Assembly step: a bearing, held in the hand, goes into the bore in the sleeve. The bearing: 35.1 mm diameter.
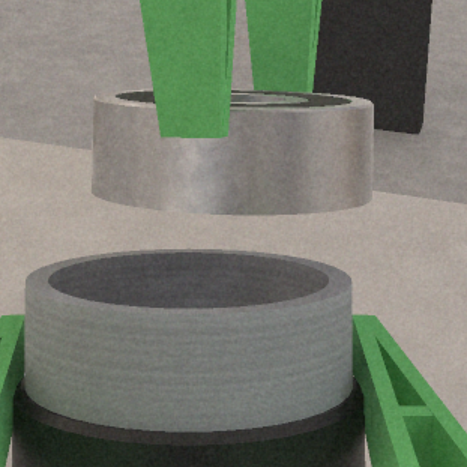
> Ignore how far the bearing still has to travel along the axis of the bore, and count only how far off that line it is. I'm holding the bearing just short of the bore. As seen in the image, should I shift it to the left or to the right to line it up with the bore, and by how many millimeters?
To the left, 5 mm
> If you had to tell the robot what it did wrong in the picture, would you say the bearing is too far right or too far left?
I'd say it's too far right.
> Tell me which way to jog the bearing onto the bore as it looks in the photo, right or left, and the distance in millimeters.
Left, 5 millimeters
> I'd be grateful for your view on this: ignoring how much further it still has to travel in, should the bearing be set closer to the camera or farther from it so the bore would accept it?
farther
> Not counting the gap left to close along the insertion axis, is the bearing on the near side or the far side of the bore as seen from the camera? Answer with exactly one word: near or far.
near
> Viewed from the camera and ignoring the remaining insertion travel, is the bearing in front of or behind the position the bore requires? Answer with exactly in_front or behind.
in_front
